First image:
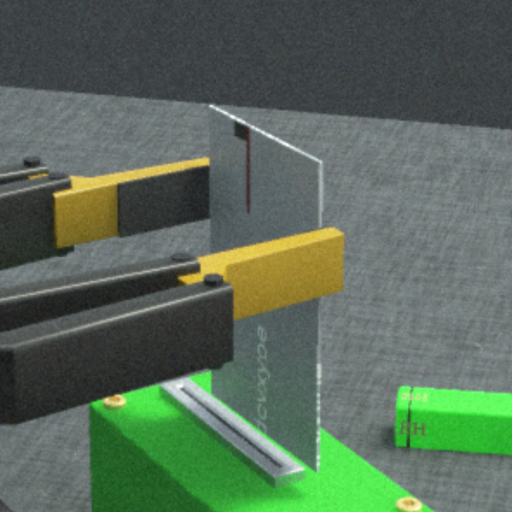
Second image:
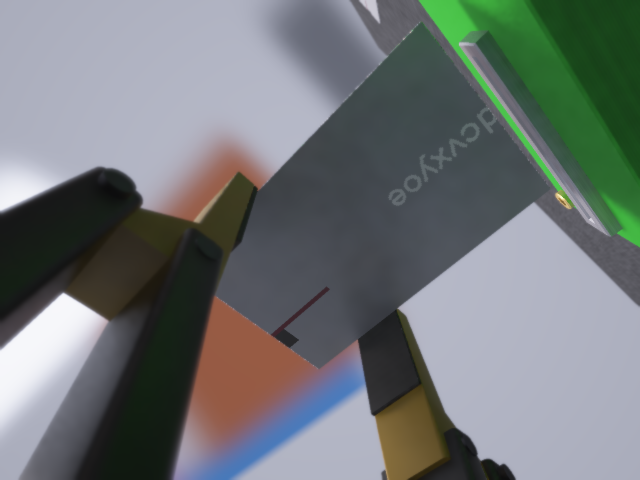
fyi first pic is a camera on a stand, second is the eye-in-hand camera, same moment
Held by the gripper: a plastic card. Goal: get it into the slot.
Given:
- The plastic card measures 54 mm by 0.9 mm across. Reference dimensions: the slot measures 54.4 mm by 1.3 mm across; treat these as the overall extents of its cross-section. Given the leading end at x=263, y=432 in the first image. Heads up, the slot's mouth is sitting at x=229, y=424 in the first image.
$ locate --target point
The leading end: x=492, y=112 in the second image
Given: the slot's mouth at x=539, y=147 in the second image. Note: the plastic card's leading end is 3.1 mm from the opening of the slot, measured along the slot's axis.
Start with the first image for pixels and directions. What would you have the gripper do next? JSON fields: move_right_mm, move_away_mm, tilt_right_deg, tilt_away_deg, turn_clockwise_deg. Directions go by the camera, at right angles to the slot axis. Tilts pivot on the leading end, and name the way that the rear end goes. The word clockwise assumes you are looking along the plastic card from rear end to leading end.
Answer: {"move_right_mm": -9.3, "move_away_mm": 10.7, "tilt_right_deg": 0, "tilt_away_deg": -1, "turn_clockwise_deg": 0}
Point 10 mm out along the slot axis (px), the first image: x=229, y=391
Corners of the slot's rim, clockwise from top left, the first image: x=180, y=387, x=184, y=386, x=281, y=463, x=277, y=464
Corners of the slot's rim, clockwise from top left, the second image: x=477, y=62, x=479, y=62, x=590, y=218, x=587, y=216
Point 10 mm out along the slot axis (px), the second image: x=503, y=175
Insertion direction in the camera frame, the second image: [0.71, -0.64, -0.29]
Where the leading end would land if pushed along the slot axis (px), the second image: x=503, y=103
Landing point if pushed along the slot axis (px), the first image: x=263, y=442

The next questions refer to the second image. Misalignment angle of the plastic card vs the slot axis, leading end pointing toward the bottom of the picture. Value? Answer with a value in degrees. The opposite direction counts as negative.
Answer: -1
